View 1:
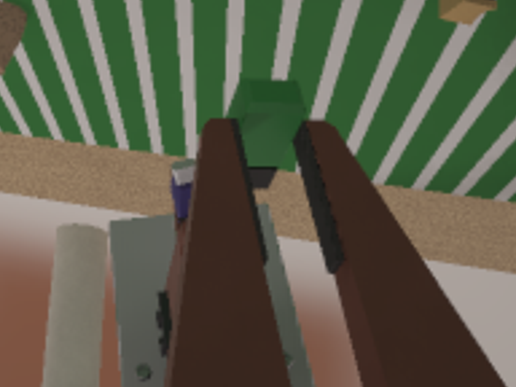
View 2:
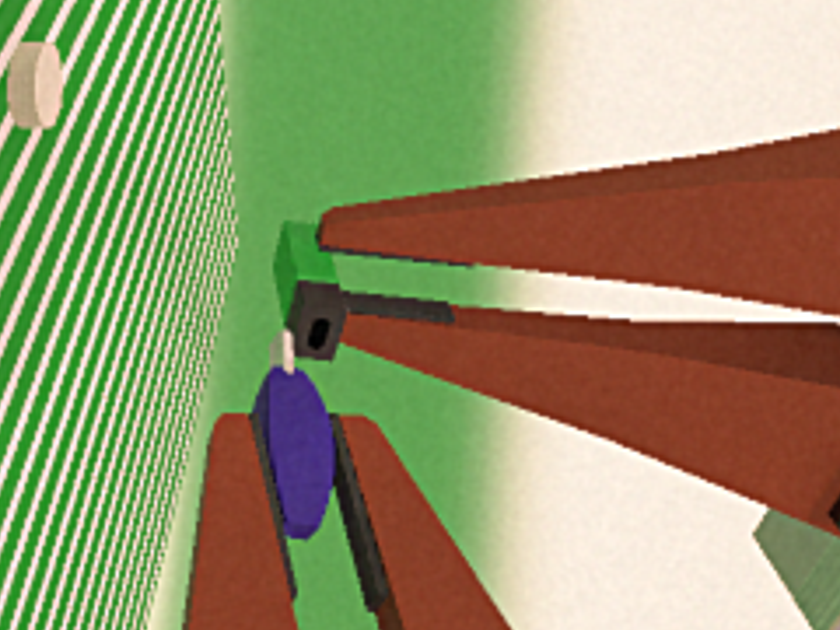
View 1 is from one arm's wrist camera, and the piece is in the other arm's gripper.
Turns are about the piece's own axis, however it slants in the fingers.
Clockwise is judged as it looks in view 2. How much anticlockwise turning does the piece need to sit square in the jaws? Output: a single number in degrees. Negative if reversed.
6
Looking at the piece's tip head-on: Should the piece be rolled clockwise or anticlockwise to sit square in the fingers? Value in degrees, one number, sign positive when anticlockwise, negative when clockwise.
-6
